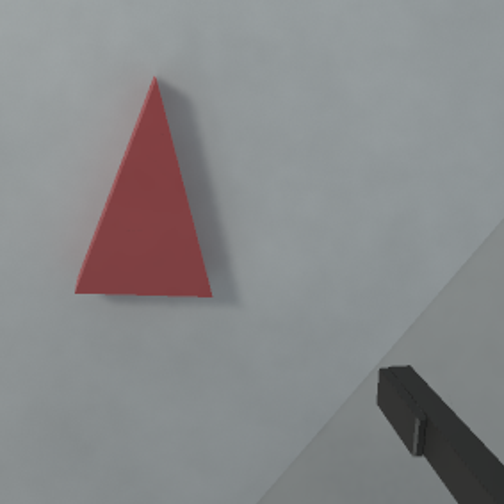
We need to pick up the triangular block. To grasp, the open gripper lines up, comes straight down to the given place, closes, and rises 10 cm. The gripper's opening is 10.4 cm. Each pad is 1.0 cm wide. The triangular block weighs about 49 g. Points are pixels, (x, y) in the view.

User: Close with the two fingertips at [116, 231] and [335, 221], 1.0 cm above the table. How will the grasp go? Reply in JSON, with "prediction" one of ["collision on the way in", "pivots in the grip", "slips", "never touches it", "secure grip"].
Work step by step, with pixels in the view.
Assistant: Way in: a finger hits the triangular block at [112, 246].
Answer: {"prediction": "collision on the way in"}
